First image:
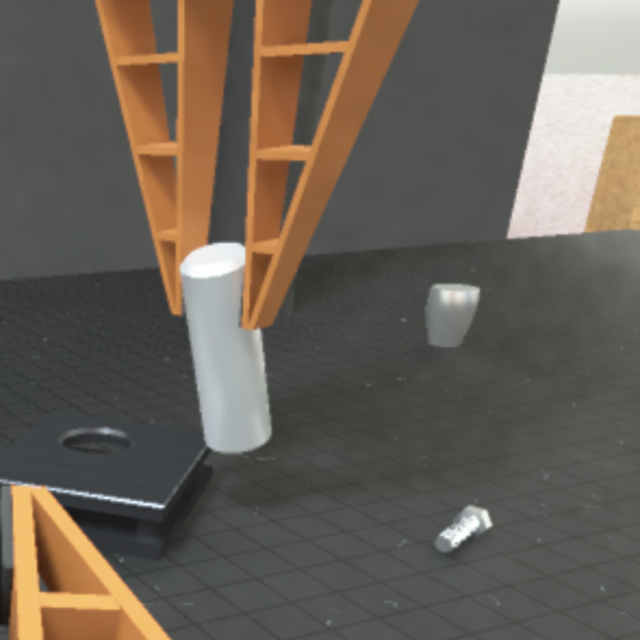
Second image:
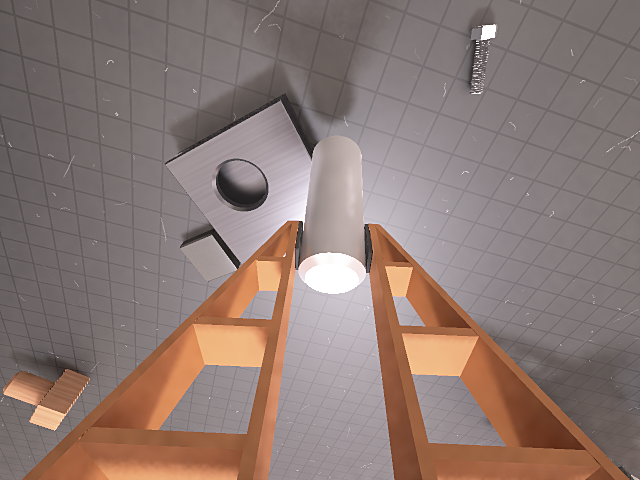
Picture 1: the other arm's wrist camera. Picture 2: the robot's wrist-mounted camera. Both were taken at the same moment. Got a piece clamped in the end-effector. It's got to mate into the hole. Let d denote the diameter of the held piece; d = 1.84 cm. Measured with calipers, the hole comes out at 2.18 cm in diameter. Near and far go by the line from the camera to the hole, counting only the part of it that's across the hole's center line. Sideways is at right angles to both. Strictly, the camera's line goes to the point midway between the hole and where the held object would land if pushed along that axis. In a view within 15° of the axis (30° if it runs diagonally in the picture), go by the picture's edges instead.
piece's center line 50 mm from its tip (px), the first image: [218, 279]
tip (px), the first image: [238, 441]
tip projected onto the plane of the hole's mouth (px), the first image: [236, 462]
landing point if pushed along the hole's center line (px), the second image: [336, 148]

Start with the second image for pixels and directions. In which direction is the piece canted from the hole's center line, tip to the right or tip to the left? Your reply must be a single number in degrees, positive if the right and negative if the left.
-4

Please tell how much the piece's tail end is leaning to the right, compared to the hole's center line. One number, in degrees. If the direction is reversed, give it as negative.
+4
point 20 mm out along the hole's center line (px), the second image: [227, 207]

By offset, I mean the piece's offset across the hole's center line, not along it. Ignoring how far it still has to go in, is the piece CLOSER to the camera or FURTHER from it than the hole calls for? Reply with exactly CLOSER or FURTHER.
CLOSER

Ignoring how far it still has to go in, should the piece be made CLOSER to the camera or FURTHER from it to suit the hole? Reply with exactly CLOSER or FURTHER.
FURTHER
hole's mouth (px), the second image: [240, 186]

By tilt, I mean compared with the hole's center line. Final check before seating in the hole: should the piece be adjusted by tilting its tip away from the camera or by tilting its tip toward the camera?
It should be adjusted by tilting its tip 17° away from the camera.
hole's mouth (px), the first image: [96, 440]
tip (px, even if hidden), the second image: [336, 154]

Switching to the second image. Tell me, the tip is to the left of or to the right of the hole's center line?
right
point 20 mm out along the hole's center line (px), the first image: [100, 378]
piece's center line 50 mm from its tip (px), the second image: [332, 259]
